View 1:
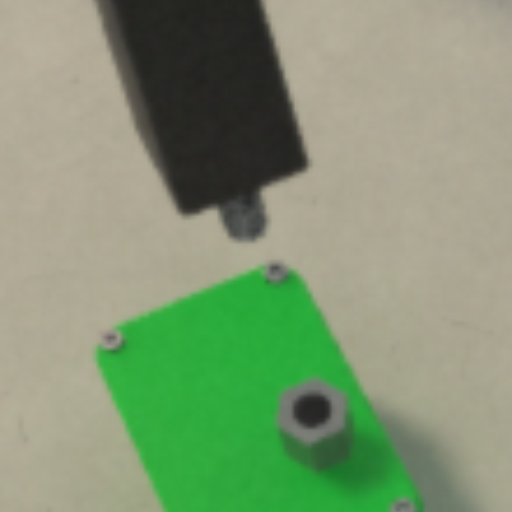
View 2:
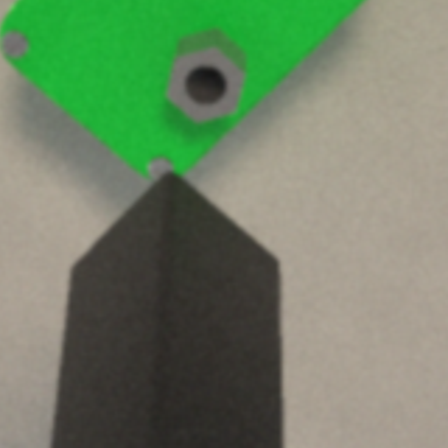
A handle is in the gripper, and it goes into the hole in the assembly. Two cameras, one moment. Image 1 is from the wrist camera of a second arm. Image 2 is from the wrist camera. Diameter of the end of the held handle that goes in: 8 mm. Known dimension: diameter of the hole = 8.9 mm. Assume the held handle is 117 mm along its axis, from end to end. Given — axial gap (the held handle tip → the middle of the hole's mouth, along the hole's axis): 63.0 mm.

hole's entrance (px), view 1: (312, 410)
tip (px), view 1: (246, 226)
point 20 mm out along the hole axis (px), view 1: (297, 359)
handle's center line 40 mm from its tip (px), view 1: (186, 29)
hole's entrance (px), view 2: (205, 85)
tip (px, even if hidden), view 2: (177, 216)
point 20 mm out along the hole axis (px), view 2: (201, 121)
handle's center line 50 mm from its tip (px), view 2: (169, 393)
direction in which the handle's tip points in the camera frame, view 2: [0.00, -0.38, 0.93]
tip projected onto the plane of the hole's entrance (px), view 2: (197, 79)
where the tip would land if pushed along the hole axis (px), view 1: (303, 414)

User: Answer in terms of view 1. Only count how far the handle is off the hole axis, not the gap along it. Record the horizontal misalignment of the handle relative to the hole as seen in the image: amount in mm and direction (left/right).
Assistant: 2 mm left

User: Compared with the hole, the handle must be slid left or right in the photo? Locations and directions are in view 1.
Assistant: Right

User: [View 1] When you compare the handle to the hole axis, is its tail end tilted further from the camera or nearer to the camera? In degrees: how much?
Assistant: further, 4°

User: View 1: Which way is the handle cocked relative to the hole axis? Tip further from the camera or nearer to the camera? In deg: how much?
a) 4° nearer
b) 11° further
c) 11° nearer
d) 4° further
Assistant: a

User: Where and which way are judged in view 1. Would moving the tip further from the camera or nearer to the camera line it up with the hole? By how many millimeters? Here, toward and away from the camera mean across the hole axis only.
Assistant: 0 mm

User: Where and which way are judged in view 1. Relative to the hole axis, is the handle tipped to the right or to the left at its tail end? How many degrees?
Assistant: 0°

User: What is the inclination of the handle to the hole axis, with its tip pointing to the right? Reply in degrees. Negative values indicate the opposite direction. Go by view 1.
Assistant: 0
